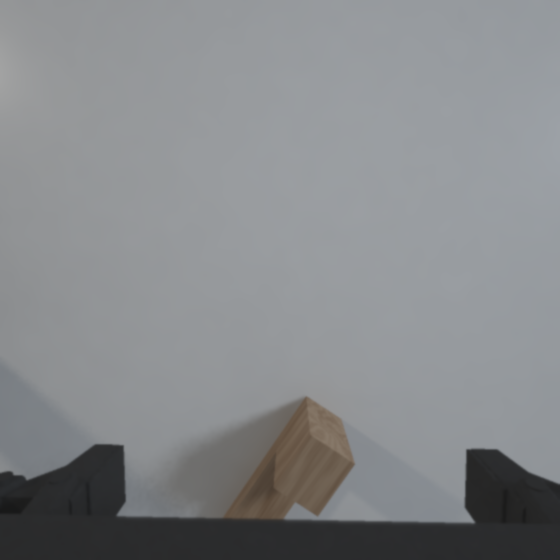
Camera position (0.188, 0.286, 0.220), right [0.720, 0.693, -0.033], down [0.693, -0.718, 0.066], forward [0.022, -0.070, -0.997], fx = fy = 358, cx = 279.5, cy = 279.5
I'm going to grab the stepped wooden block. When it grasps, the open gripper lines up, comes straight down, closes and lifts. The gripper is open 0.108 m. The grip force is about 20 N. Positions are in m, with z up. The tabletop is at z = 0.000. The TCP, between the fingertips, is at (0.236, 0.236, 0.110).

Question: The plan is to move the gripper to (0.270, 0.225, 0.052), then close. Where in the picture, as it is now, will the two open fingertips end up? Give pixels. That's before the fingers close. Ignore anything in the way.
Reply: (215, 464) and (438, 467)

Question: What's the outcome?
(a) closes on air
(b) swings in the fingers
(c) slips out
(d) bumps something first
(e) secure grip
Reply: a

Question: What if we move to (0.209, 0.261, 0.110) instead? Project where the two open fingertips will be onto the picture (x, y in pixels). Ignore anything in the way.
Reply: (114, 360) and (461, 362)

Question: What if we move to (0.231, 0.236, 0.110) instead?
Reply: (112, 461) and (452, 466)

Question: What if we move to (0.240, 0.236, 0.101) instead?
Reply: (145, 463) and (459, 468)

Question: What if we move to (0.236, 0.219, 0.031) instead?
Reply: (171, 407) and (369, 409)

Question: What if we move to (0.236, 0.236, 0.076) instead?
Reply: (163, 423) and (424, 426)

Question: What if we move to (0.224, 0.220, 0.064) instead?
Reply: (129, 418) and (369, 420)
